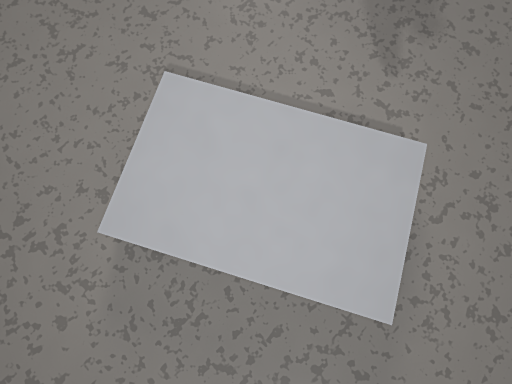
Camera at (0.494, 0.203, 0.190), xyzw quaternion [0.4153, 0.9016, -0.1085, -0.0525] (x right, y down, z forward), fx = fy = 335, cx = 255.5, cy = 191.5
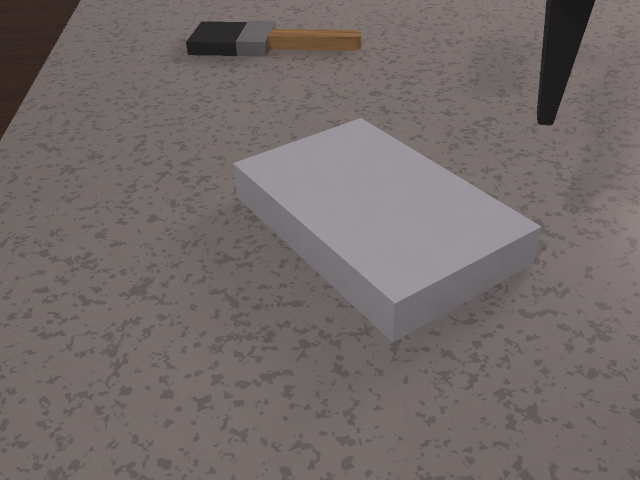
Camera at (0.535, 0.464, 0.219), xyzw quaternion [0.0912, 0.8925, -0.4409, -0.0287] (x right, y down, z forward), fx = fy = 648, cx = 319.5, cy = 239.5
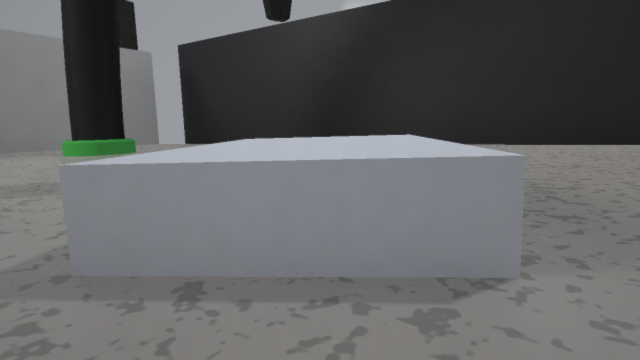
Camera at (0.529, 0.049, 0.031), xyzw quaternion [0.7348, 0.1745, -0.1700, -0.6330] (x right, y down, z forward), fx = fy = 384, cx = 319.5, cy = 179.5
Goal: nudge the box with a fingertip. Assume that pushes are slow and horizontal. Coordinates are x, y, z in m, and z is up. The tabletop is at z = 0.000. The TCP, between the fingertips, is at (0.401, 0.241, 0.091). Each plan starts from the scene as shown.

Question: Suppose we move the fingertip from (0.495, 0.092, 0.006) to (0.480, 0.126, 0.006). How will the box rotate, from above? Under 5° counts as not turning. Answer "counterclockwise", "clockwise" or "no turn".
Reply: no turn

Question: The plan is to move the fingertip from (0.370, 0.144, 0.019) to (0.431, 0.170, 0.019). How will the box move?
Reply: It slides along with almost no turn.

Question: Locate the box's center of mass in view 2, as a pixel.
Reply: (374, 210)

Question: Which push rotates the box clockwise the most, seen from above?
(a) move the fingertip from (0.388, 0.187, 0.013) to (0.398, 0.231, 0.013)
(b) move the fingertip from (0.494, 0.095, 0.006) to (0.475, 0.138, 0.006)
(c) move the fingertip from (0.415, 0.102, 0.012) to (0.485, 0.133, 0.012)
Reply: (a)

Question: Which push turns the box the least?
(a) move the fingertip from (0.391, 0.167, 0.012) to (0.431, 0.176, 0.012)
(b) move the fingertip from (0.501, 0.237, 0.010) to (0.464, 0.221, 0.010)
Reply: (a)
